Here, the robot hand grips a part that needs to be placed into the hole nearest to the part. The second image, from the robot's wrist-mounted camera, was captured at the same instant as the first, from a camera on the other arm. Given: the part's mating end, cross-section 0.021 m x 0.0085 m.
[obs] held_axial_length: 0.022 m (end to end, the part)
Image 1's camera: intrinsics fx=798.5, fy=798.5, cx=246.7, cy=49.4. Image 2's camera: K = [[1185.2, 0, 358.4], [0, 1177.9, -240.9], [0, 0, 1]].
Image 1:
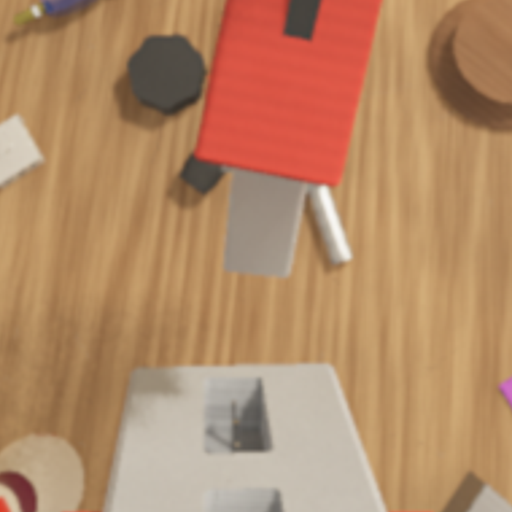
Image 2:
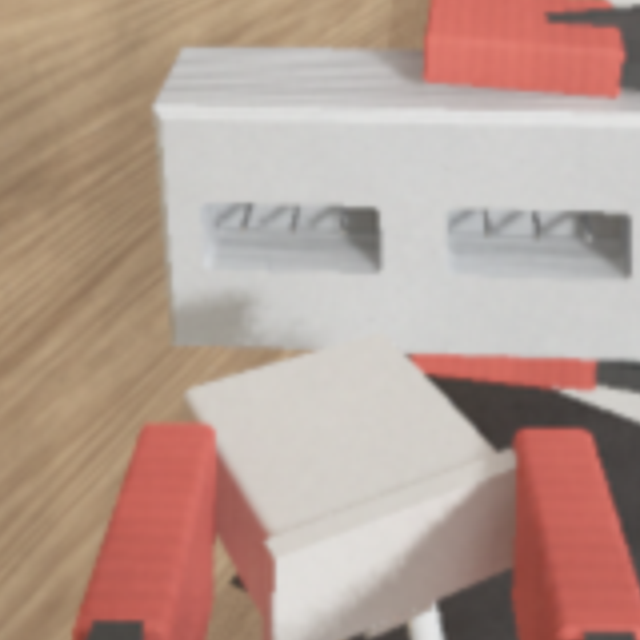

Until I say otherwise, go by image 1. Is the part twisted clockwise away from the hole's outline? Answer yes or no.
Yes

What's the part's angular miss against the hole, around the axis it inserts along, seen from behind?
4.6 degrees clockwise

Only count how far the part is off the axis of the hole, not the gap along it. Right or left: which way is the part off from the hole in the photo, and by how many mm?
Right, 3.2 mm

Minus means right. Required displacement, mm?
3.2 mm

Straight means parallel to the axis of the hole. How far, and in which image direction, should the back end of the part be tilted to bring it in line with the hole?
5.3° to the left

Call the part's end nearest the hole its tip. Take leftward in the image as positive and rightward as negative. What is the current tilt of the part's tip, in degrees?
5.3°

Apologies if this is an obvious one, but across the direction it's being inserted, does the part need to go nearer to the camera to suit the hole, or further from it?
further

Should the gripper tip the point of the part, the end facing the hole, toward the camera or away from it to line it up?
Toward the camera
